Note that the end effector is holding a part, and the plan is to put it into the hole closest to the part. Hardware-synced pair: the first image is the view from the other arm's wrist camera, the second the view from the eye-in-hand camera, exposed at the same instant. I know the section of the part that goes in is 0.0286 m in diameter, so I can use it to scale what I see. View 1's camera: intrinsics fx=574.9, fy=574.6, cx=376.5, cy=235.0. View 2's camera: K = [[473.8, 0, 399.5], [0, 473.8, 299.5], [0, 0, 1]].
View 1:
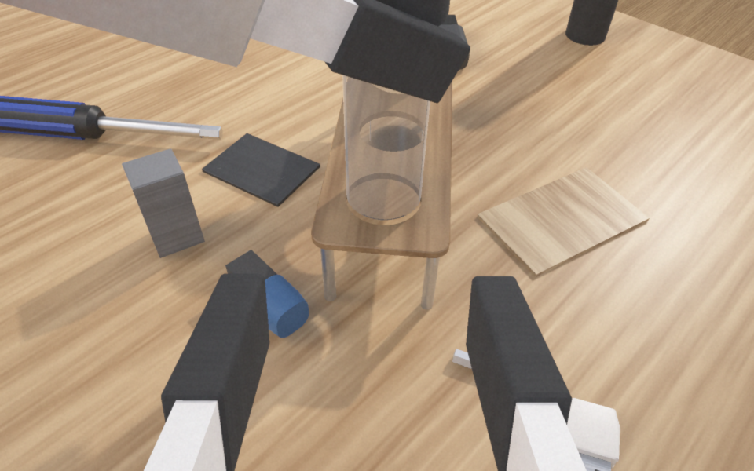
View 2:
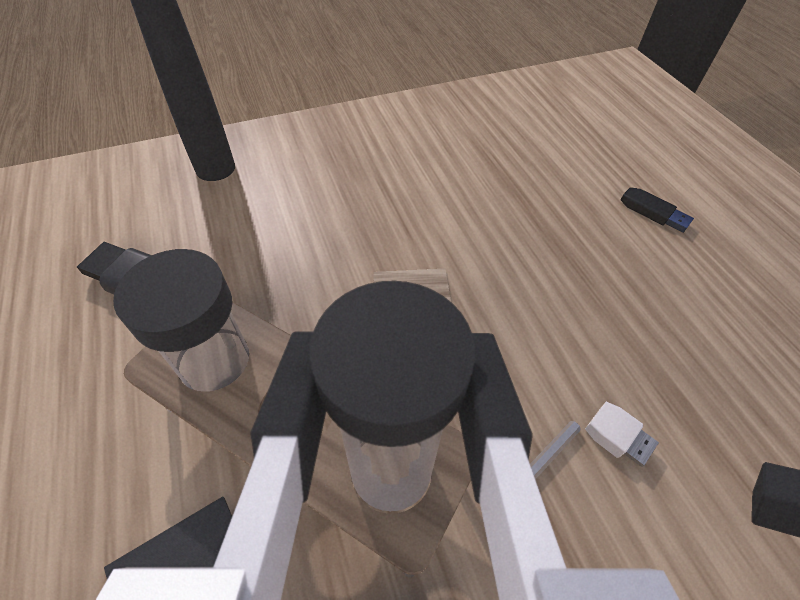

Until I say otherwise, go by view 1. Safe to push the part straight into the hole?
Yes. It's lined up and straight, so push it straight in.
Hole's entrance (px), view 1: [383, 197]
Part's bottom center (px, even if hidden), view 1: [383, 195]
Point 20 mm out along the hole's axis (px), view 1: [384, 157]
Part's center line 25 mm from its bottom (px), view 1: [385, 143]
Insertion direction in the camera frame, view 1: [-0.01, 0.68, 0.73]
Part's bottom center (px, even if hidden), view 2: [391, 469]
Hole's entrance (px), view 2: [391, 470]
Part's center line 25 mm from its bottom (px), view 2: [391, 445]
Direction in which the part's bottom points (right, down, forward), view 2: [-0.02, 0.59, 0.81]
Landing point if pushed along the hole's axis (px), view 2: [391, 470]
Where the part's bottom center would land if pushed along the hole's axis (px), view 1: [383, 197]

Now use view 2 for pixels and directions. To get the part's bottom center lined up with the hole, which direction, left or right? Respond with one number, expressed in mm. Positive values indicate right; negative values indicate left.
0.0
